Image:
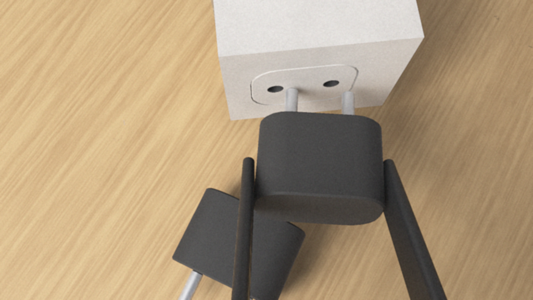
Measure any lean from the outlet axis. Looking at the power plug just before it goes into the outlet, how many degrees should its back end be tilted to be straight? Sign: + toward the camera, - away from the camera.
-11°
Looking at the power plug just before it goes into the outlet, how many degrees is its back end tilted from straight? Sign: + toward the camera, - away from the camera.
+11°
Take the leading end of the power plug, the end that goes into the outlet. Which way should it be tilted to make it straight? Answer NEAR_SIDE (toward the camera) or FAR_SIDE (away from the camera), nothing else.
NEAR_SIDE
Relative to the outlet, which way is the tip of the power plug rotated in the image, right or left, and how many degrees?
Right, 8 degrees
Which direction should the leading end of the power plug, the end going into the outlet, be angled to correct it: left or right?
left
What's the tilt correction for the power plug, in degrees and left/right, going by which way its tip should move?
8° left
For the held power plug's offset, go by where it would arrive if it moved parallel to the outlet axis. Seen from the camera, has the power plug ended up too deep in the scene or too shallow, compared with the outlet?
Too deep
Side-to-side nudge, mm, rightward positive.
-5.3 mm
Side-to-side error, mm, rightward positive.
5.3 mm
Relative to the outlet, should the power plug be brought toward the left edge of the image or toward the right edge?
It should be brought toward the left edge.
